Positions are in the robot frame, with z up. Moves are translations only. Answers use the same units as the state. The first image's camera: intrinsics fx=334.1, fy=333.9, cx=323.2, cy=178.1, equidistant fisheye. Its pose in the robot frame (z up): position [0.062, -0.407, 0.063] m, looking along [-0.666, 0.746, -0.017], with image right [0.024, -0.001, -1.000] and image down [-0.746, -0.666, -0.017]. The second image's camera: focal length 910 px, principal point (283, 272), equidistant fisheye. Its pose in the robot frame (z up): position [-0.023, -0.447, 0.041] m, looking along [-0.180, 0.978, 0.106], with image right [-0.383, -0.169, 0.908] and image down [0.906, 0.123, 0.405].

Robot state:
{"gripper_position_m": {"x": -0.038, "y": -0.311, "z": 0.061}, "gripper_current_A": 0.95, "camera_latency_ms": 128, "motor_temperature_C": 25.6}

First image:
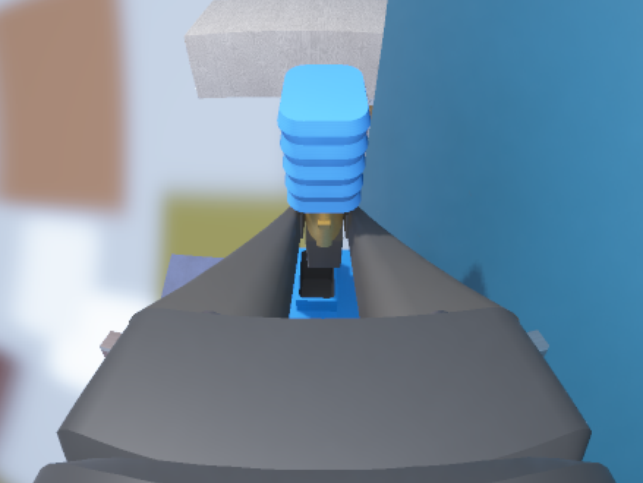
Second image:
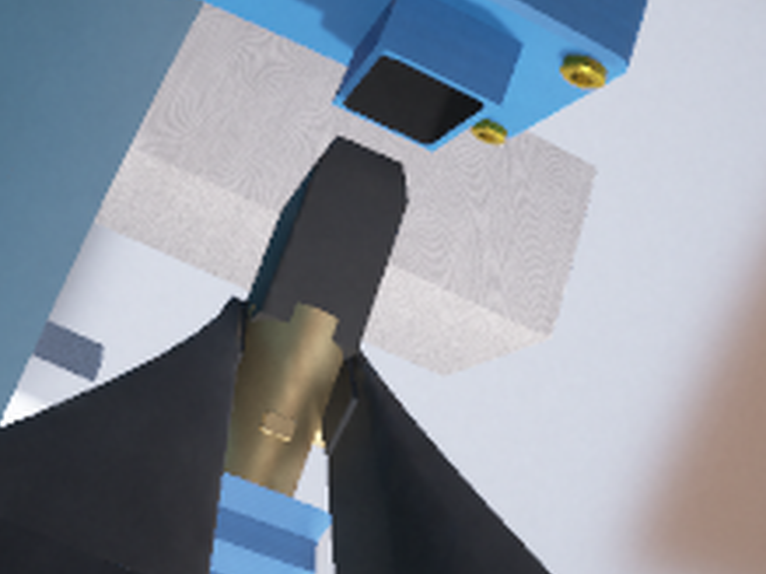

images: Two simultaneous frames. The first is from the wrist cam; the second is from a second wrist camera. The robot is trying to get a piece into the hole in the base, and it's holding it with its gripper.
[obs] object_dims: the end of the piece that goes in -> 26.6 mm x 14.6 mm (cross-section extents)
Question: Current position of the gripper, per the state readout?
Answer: {"x": -0.038, "y": -0.311, "z": 0.061}

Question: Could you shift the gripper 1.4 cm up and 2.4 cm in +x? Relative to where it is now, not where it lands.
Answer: {"x": 0.024, "y": 0.000, "z": 0.014}

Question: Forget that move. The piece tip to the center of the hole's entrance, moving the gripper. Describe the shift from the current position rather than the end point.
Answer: {"x": -0.012, "y": -0.006, "z": 0.003}
